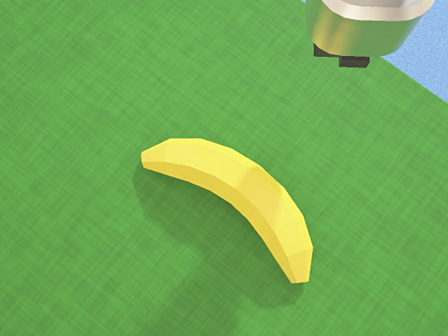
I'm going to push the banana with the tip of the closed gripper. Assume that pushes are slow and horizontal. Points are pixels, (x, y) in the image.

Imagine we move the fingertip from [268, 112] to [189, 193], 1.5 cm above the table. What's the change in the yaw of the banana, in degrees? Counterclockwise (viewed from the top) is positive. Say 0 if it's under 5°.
41
